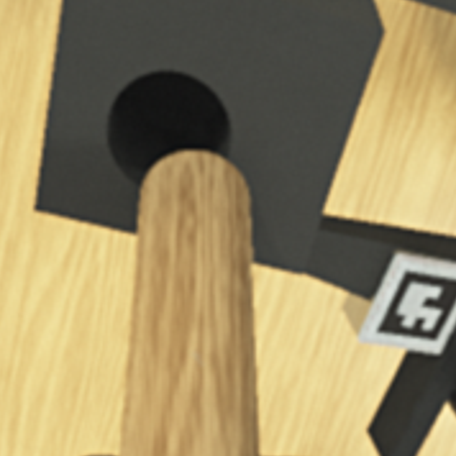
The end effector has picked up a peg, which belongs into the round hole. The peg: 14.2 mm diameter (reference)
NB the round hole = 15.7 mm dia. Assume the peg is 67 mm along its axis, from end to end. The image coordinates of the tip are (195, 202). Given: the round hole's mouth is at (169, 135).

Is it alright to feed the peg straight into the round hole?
No. Swing the peg's tail end 5.3° to the near side, pivoting on its tip. Shift the peg 4 mm left and 8 mm to the near side. Then slide it straight in.

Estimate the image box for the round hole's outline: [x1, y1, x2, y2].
[106, 71, 231, 194]

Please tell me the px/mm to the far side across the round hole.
7.9

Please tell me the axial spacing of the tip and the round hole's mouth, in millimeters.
1

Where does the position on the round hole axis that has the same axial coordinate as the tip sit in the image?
(168, 140)

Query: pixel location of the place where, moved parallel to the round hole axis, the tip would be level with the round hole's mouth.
(195, 197)
